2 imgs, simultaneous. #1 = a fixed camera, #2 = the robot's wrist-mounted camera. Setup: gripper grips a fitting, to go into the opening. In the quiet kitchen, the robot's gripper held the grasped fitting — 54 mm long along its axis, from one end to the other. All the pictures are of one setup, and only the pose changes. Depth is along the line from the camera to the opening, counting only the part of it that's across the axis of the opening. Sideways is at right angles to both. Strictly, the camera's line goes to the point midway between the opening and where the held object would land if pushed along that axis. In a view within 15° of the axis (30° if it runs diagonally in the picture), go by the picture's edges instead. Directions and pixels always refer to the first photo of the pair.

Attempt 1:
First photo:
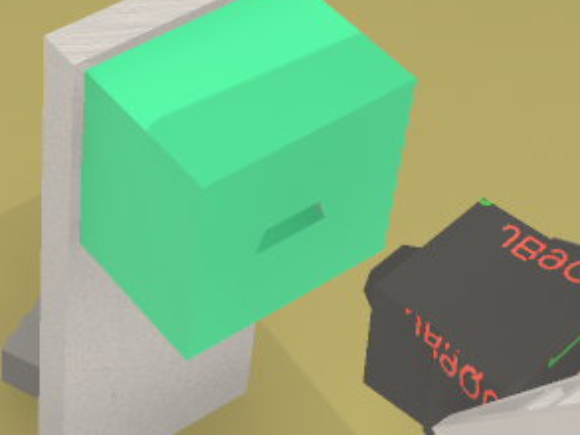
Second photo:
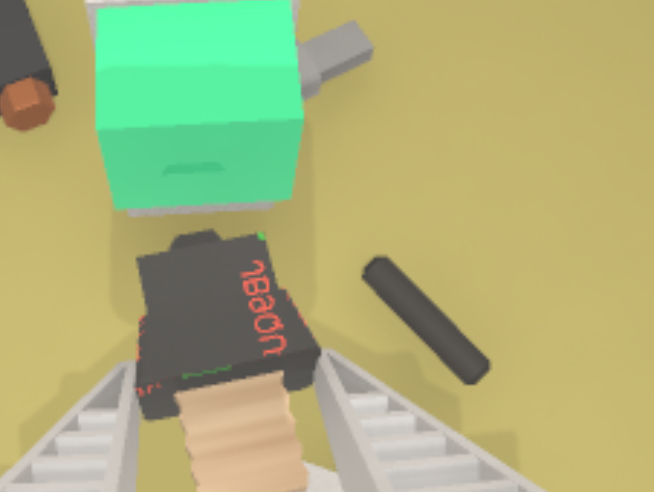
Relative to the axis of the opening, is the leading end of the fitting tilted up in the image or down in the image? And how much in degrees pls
9.2° down
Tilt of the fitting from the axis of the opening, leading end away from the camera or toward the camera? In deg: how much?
1.8° toward
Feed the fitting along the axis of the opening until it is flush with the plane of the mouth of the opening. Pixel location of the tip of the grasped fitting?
x=295, y=179
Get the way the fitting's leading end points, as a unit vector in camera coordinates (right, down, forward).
[-0.68, -0.43, 0.60]
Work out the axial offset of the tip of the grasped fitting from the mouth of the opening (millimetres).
20.2

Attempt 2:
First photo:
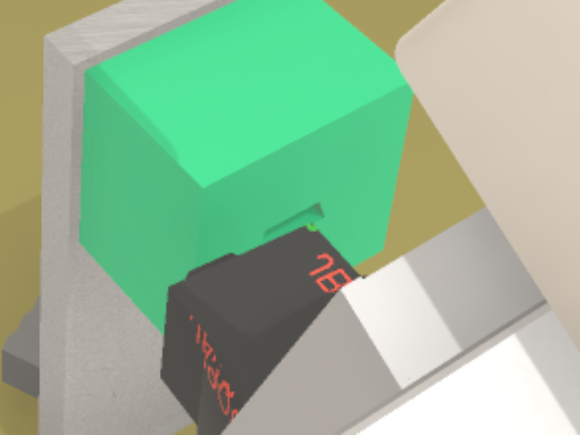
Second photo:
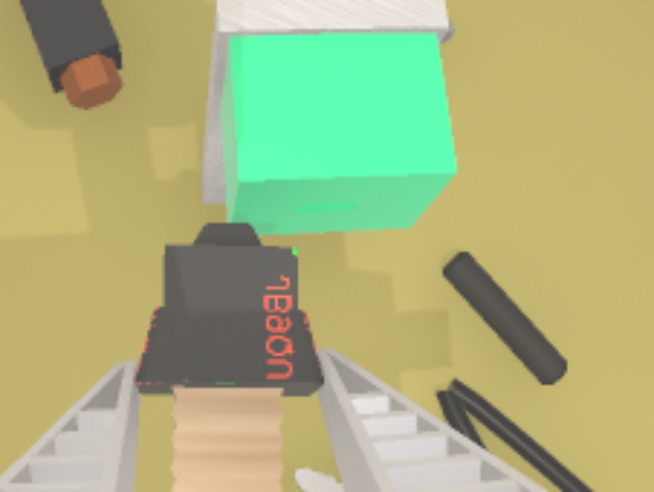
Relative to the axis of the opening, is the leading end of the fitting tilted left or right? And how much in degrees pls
3.4° right
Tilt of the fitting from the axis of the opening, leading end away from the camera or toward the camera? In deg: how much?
2.4° away
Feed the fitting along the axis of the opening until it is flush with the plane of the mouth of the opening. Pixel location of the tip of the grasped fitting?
x=188, y=247
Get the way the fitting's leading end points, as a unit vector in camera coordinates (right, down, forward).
[-0.50, -0.56, 0.66]
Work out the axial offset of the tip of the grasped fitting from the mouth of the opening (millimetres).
4.9

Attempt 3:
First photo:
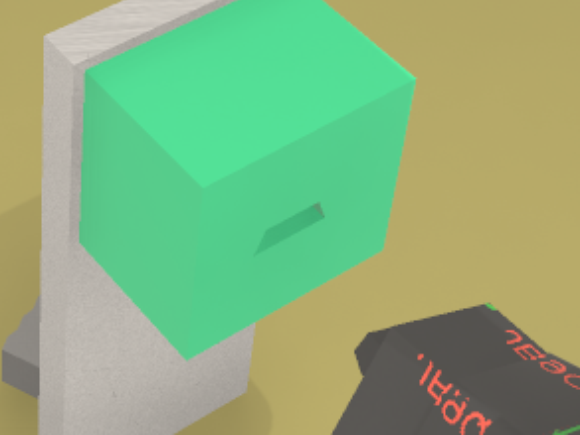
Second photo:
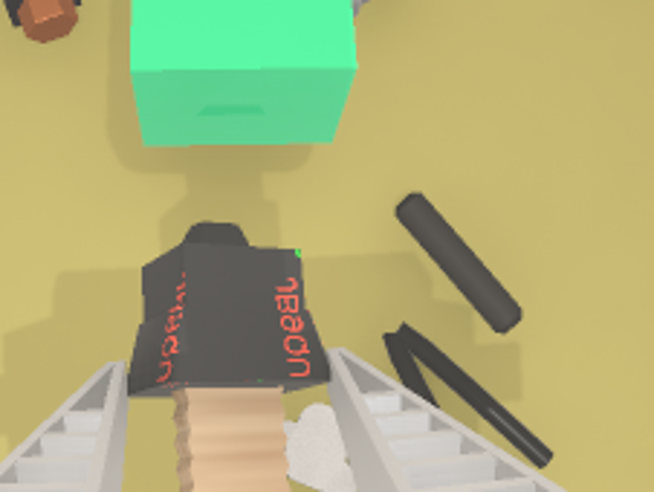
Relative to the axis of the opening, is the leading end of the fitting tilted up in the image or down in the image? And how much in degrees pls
1.8° down
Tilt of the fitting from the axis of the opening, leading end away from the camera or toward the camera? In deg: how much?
1.4° toward
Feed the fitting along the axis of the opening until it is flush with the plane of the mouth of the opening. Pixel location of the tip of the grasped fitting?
x=274, y=234
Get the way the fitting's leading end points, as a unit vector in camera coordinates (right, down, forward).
[-0.60, -0.52, 0.61]
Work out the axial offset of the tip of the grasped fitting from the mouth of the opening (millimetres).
23.8

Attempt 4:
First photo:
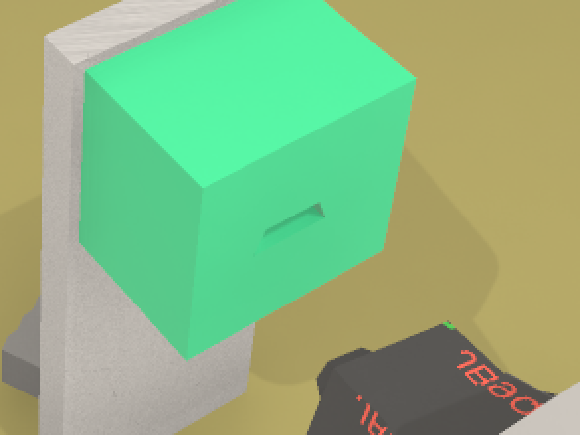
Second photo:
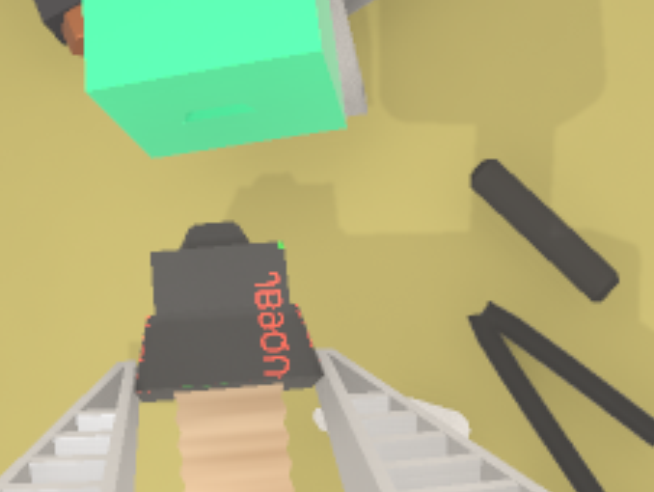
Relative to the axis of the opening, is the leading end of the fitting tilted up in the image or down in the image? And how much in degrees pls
0.0°
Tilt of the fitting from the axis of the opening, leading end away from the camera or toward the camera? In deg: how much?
0.0°
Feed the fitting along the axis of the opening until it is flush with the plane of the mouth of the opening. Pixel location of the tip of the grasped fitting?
x=262, y=280
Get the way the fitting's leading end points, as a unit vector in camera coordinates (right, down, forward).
[-0.56, -0.53, 0.63]
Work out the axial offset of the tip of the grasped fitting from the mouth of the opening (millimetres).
19.0
